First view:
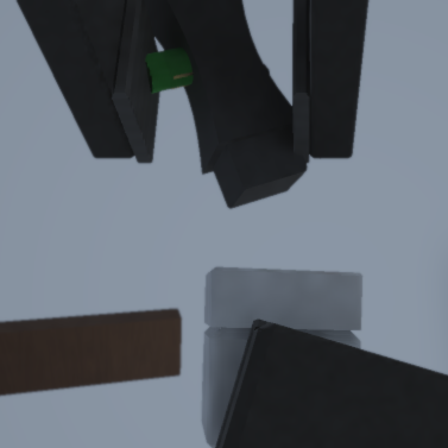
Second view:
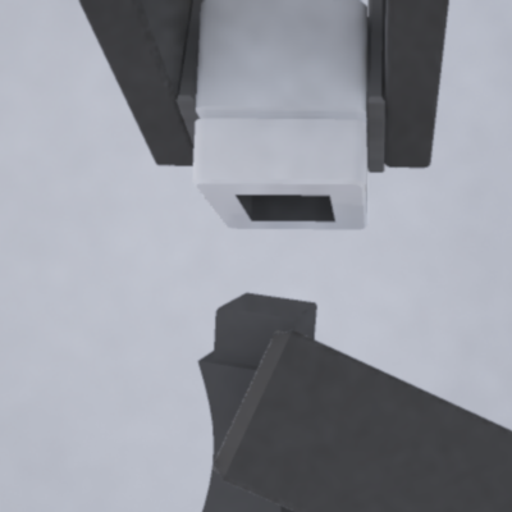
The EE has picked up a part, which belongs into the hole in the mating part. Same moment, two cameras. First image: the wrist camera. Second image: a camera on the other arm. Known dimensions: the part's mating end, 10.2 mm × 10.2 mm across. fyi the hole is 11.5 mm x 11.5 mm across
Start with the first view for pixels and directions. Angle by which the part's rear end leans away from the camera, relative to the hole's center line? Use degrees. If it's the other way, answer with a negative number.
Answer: 3
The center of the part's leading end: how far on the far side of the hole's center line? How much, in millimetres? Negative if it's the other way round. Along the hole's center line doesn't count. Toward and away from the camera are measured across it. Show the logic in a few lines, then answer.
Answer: The first view: tip at [267, 190], hole at [279, 272]
The second view: tip at [269, 304], hole at [288, 208]
Let g be the gap along the axis, d the offset away from the first view's camera, and s the offset to the right in the first view
s ≈ -2.0 mm
In the first view it looks 12.0 mm out along the axis: 1.0 g - 0.05 d = 12.0
In the second view it looks -2.1 mm across the axis (right is positive): -1.0 d + 0.01 s = -2.1
Solving: g = 12.1 mm, d = 2.1 mm
Final answer: 2.1
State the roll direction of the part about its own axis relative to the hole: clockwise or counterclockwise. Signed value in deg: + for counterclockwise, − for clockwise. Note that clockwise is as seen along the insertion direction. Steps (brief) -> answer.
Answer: Across its tip, its midline runs from [237, 199] to [296, 181]
Matched to the hole, that would run from [236, 201] to [297, 180]
So it's rolled about 9° counterclockwise
Final answer: 9
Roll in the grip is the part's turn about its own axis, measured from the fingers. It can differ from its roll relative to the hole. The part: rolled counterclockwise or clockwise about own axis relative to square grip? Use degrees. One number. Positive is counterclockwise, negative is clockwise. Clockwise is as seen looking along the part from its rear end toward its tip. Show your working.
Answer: Across its tip, its midline runs from [237, 199] to [296, 181]
Square in the fingers, that would run from [236, 202] to [298, 178]
So it's rolled about 20° counterclockwise
Final answer: 20
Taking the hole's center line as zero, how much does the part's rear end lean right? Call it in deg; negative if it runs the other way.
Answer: -23
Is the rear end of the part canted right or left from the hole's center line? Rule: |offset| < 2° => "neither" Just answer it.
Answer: left
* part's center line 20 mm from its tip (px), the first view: [217, 65]
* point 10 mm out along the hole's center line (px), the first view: [281, 203]
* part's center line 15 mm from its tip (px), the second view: [261, 413]
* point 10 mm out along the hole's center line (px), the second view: [286, 285]
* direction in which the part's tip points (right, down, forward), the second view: [0.10, -0.96, -0.25]
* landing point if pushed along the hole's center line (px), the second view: [271, 212]
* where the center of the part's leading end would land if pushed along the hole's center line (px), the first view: [265, 273]
